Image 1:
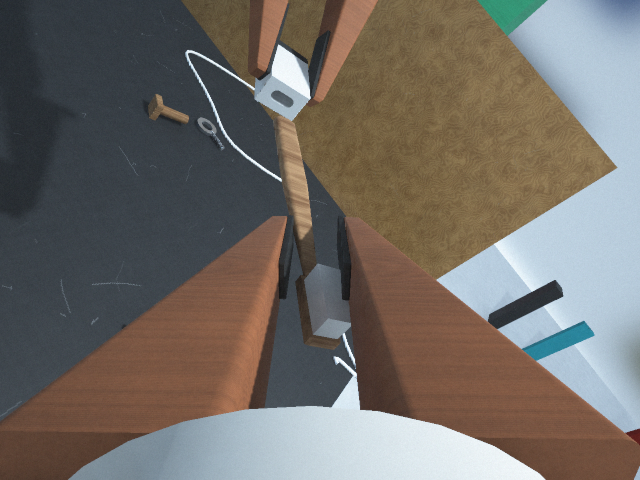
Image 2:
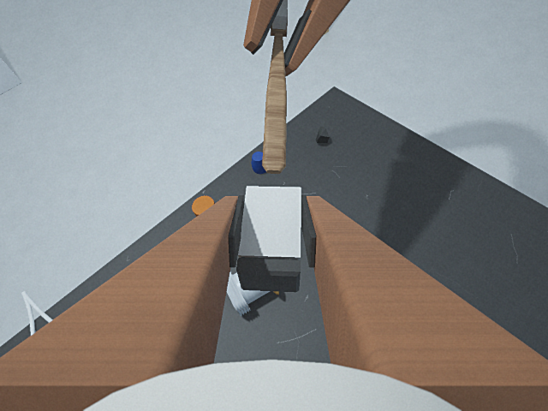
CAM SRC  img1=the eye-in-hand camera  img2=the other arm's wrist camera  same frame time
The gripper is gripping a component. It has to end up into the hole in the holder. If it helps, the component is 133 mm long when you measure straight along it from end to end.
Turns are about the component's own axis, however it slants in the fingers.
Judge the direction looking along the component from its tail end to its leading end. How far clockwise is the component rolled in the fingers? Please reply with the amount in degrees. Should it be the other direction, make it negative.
+29.8

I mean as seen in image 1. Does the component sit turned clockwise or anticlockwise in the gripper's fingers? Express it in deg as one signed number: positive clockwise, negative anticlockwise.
+29.8

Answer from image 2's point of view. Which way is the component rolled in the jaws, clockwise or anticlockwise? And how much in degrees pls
Anticlockwise, 29.8°

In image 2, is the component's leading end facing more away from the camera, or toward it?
Toward
